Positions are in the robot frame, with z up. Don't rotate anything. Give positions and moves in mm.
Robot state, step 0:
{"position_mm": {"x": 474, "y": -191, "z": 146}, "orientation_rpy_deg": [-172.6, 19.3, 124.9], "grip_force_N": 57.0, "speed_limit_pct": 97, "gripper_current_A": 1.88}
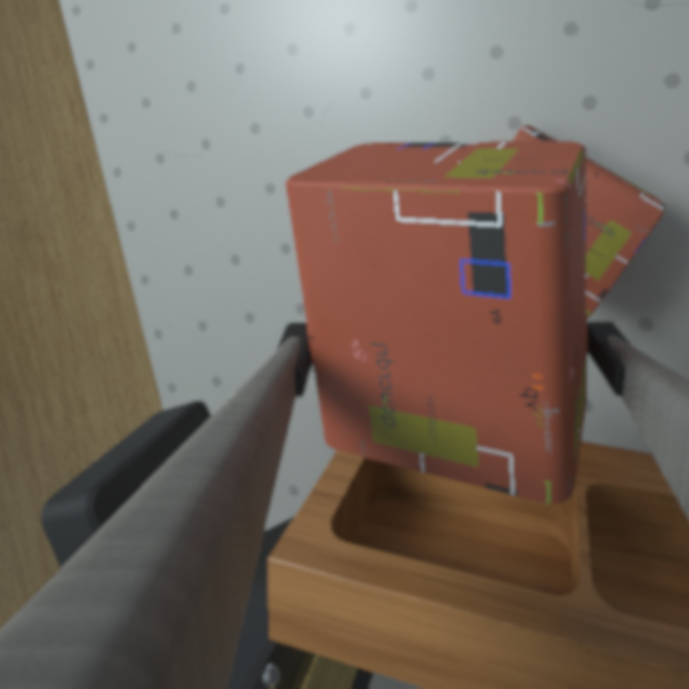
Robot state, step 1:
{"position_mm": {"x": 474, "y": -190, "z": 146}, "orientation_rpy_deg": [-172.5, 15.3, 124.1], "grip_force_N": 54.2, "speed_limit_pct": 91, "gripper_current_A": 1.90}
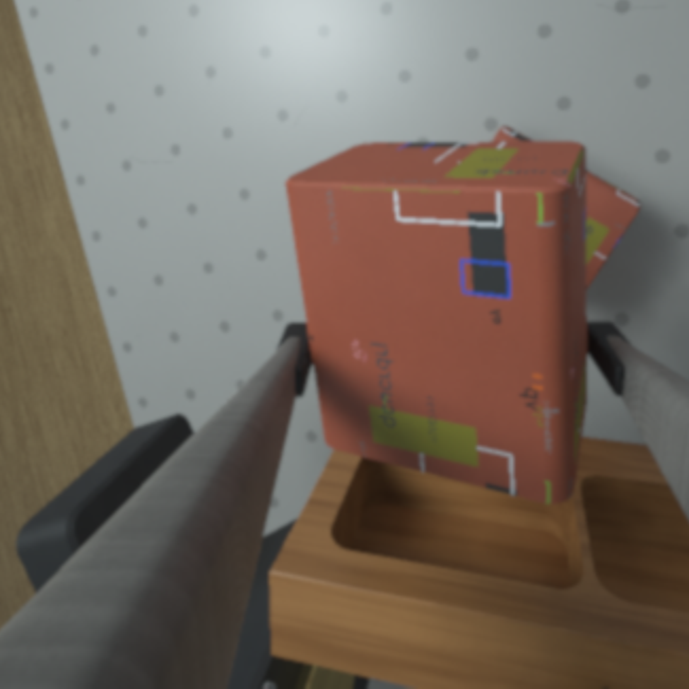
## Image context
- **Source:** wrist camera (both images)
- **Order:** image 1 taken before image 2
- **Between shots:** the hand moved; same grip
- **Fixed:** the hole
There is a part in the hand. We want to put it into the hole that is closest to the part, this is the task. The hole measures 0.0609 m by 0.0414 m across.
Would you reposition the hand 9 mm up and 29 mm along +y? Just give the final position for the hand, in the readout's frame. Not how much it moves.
{"x": 474, "y": -161, "z": 155}
